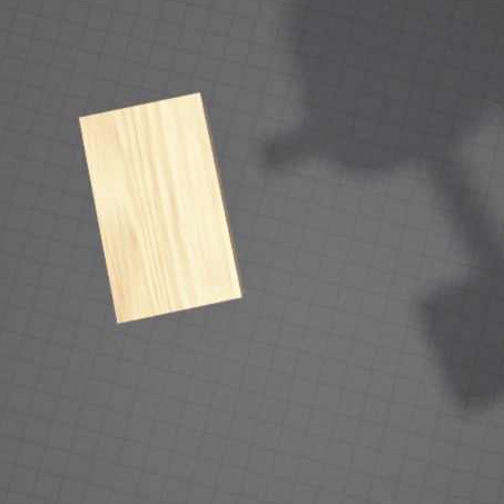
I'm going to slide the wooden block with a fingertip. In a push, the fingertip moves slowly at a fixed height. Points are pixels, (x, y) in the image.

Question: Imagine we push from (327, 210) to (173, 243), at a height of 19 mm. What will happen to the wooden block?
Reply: It slides, and turns clockwise by about 25° (seen from above).
